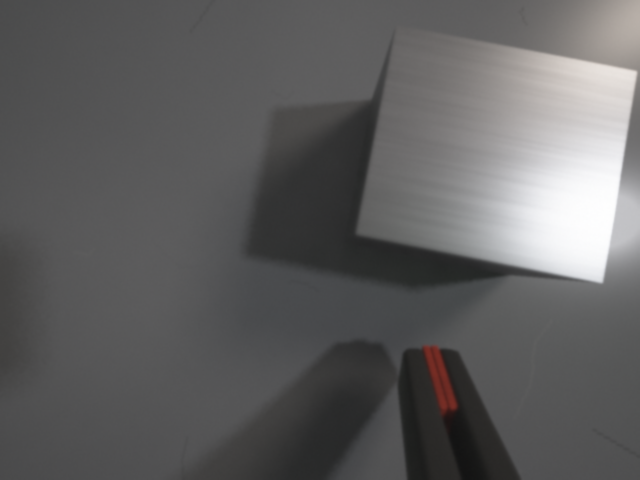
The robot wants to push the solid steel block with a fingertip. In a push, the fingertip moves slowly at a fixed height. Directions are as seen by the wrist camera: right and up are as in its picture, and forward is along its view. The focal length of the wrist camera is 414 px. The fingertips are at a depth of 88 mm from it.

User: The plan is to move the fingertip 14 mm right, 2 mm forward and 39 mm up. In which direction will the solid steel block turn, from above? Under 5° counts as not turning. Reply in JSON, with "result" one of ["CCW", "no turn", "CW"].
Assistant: {"result": "CCW"}

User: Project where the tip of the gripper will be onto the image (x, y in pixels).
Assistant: (485, 184)

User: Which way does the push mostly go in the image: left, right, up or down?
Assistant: up

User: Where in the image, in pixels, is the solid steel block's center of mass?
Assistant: (463, 172)
